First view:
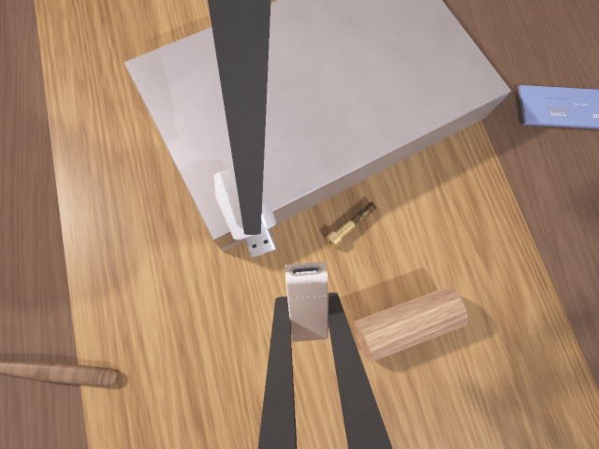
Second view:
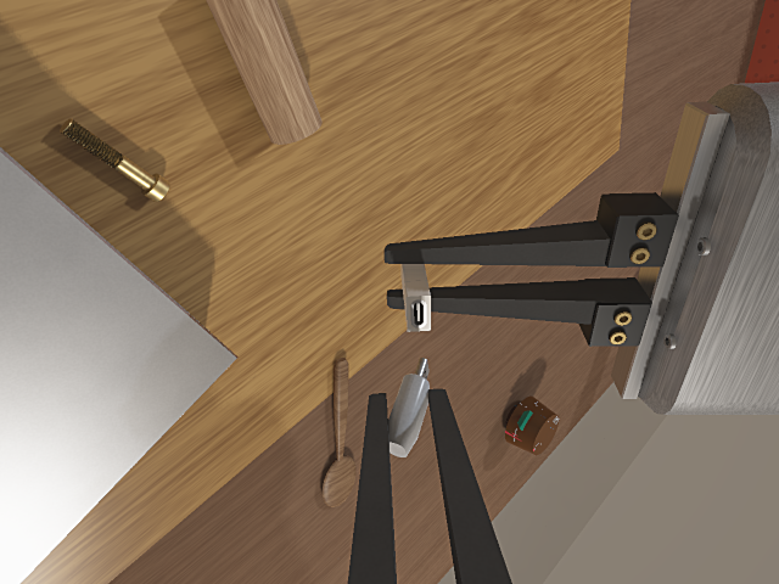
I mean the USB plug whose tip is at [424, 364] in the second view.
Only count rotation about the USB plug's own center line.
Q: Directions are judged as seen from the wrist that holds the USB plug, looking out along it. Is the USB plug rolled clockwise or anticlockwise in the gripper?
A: anticlockwise
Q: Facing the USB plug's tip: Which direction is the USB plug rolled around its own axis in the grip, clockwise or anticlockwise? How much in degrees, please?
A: clockwise, 5.0°
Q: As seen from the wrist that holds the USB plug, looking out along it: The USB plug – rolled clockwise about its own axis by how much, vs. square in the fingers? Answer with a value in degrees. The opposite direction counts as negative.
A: -5.0
